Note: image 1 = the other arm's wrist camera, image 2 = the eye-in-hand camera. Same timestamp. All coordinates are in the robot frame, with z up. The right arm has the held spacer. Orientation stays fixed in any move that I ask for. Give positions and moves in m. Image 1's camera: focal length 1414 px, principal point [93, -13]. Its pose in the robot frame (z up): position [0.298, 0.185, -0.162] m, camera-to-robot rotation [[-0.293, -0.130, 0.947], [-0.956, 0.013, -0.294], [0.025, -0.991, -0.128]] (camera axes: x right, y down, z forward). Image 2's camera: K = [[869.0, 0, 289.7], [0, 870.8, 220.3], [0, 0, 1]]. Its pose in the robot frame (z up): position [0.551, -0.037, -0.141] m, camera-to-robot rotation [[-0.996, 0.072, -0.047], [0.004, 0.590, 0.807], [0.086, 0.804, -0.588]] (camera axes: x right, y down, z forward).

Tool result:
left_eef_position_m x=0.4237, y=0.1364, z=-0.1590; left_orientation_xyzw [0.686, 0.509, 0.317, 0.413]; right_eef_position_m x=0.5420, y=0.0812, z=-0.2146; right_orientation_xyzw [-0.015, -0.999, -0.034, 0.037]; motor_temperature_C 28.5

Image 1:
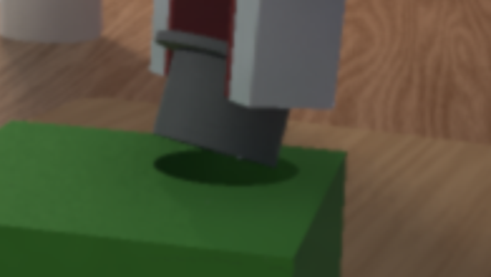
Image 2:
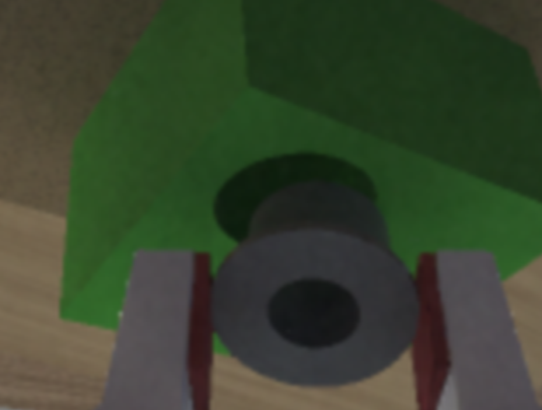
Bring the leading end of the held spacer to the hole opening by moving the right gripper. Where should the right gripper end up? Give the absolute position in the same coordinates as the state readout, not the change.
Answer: x=0.5456, y=0.0770, z=-0.2188
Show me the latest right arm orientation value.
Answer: [-0.015, -0.999, -0.034, 0.037]
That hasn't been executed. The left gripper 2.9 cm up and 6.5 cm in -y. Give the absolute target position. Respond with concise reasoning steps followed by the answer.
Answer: Now at x=0.4237, y=0.1364, z=-0.1590
Move by x=0.0000, y=-0.0650, z=0.0290
x: 0.4237 + 0.0000 = 0.4237
y: 0.1364 - 0.0650 = 0.0714
z: -0.1590 + 0.0290 = -0.1300
Final answer: x=0.4237, y=0.0714, z=-0.1300
